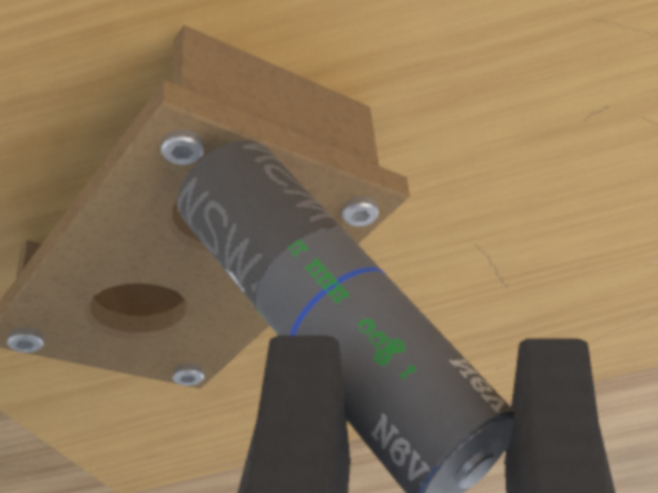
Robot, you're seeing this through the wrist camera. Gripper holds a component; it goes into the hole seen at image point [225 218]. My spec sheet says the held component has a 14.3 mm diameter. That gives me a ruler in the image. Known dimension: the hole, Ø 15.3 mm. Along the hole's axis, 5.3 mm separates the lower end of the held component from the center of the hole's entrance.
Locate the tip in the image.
x=225, y=182
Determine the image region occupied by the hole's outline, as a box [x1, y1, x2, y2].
[171, 185, 277, 249]
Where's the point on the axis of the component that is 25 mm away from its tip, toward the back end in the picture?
x=334, y=307
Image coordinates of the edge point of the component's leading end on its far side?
x=228, y=219
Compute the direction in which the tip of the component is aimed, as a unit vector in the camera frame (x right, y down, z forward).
[-0.63, -0.59, 0.50]
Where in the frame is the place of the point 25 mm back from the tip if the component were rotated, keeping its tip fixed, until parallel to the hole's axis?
x=228, y=348
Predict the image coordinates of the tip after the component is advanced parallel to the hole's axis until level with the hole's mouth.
x=225, y=152
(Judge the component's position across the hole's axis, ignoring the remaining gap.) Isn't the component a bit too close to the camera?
Yes
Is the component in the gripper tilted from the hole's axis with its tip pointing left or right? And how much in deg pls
30 deg left
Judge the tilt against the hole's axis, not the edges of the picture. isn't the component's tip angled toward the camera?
no
